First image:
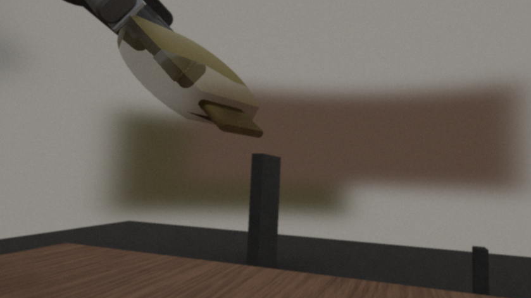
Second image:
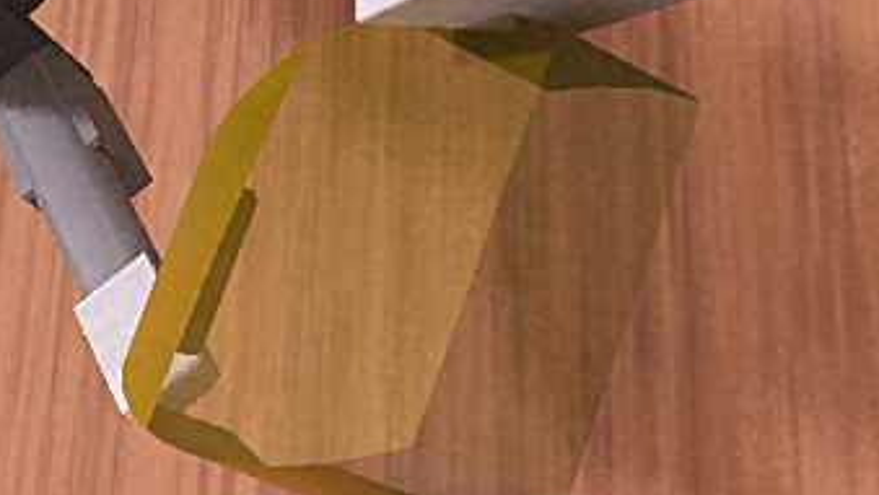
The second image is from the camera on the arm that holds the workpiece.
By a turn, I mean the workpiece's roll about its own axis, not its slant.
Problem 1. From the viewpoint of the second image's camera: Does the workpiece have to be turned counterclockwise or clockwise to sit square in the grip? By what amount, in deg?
counterclockwise, 22°
